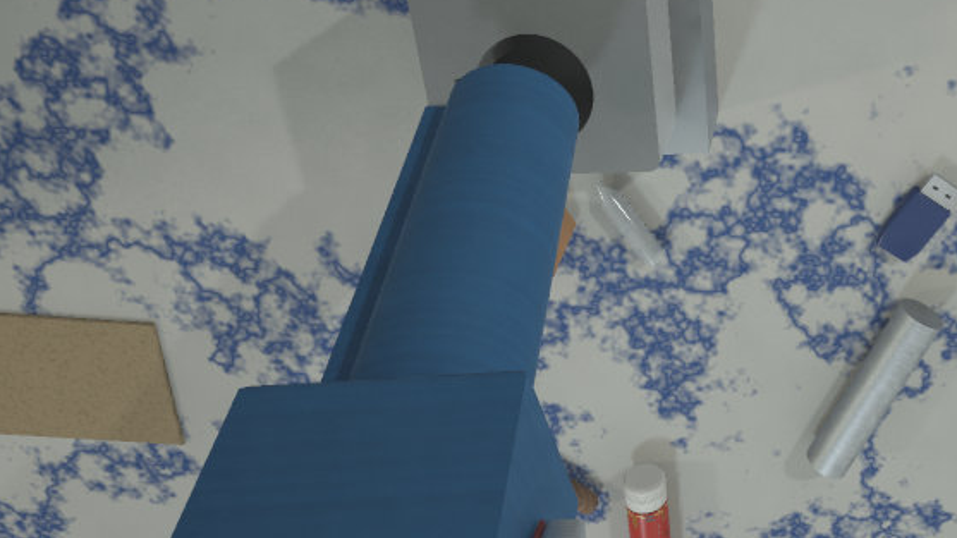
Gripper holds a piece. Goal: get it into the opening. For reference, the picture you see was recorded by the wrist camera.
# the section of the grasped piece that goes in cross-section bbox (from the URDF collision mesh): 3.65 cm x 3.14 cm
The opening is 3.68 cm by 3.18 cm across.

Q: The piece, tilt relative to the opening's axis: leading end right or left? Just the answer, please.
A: Left
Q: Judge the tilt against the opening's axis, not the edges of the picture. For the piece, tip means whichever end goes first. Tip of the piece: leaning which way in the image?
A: Left
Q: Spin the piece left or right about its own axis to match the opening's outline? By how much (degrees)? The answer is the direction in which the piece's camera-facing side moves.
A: 0 degrees
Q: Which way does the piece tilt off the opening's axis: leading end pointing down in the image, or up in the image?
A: Up
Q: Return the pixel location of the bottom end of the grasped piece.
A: [515, 112]
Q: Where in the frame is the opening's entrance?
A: [534, 92]
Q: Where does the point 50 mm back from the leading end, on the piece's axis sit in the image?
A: [476, 262]
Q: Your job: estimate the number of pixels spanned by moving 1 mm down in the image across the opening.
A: 3.6
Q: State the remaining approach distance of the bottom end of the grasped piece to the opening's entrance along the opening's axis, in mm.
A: 17.7 mm
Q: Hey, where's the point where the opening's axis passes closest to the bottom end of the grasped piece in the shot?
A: [515, 112]
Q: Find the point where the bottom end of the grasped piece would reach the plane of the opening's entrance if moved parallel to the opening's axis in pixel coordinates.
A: [534, 92]
